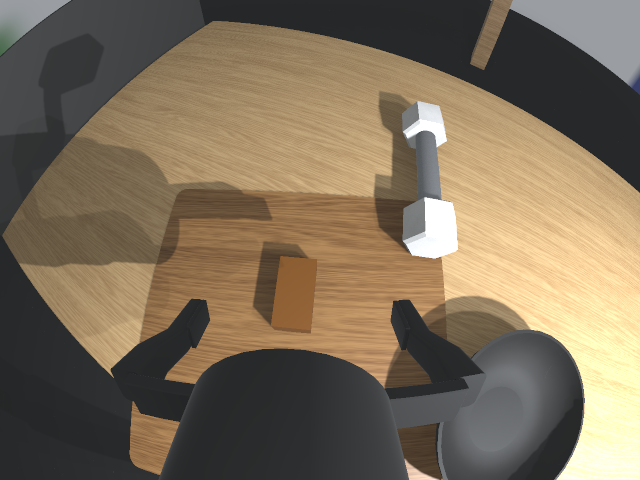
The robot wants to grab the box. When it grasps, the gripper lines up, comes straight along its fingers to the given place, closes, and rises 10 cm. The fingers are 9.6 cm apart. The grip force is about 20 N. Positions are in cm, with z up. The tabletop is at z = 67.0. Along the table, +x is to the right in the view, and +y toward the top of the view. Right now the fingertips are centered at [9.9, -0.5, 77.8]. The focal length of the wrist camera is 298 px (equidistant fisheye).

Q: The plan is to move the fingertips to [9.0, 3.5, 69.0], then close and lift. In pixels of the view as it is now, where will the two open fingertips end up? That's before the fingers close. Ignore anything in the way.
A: [238, 284] and [352, 285]

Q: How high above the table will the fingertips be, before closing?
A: 2.0 cm

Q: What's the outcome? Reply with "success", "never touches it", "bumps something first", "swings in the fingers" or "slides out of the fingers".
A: success
